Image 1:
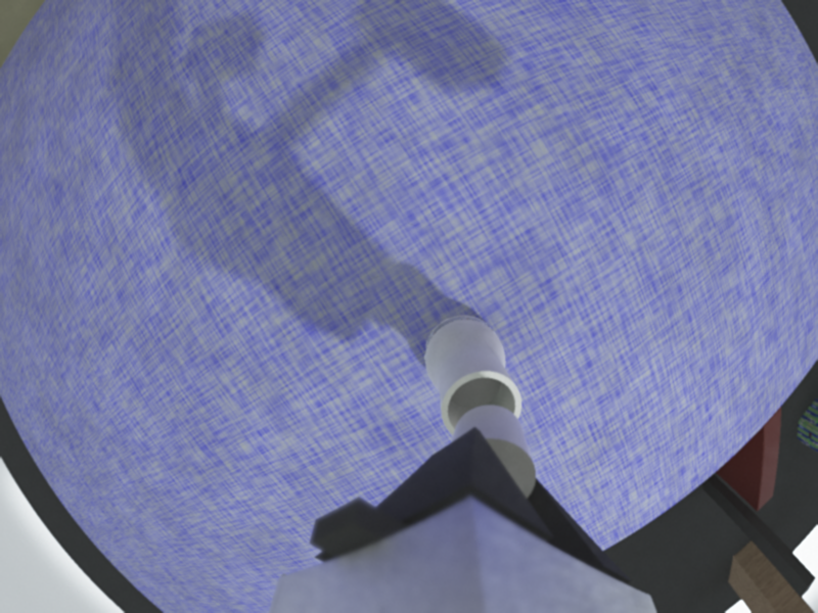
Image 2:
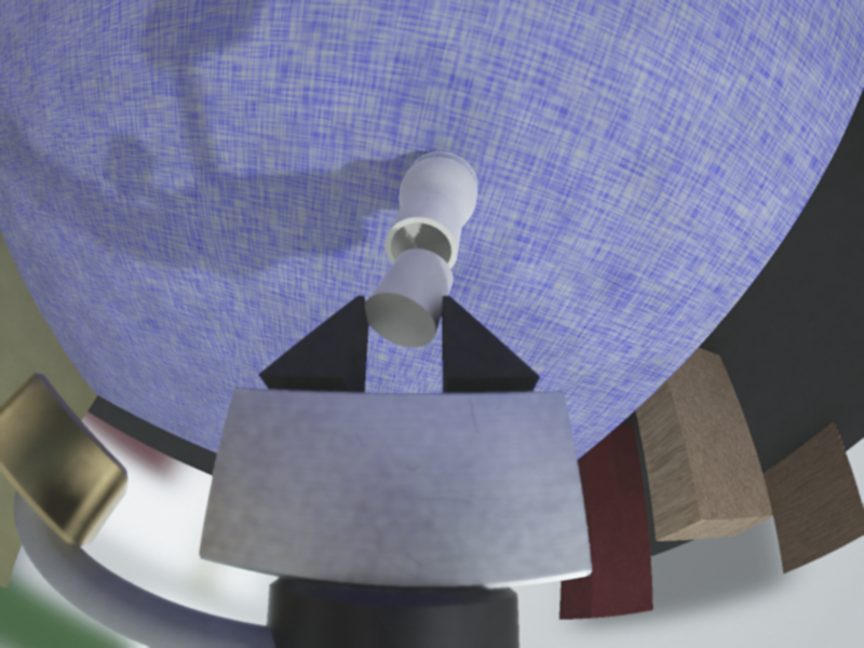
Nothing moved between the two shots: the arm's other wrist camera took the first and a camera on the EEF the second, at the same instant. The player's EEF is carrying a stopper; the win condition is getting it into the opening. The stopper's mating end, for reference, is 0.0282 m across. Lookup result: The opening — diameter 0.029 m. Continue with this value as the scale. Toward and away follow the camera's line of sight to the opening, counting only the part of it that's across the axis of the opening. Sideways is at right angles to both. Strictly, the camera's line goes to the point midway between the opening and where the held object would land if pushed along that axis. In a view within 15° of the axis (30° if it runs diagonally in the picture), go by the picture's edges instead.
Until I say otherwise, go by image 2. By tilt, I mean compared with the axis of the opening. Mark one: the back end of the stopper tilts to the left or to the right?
left

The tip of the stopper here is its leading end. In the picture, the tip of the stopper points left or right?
right

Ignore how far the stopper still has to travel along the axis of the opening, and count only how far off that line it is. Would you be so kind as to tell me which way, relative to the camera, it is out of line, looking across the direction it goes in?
Away from the camera

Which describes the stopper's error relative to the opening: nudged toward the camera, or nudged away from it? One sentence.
It's nudged away from the camera.

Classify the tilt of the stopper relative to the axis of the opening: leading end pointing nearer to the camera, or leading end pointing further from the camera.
Nearer

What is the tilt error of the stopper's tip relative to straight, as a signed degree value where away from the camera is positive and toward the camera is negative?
-7°

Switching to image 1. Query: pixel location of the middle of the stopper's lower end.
(488, 436)

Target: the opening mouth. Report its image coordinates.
(482, 409)

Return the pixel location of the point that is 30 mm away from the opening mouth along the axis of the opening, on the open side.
(494, 448)

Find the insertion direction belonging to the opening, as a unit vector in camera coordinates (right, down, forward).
[0.05, -0.18, 0.98]

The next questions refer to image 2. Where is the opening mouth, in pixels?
(420, 249)

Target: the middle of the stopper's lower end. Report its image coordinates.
(423, 273)

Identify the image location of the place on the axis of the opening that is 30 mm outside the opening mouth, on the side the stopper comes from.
(408, 289)

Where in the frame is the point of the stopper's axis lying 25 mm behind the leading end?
(403, 313)

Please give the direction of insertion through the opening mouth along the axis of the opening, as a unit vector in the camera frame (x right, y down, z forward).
[0.15, -0.69, 0.71]

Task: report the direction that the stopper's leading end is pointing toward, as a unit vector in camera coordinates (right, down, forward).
[0.31, -0.72, 0.62]

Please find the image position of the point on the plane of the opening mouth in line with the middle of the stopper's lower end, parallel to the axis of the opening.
(428, 255)

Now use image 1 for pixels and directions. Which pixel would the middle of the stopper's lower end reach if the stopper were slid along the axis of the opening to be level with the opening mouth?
(482, 418)
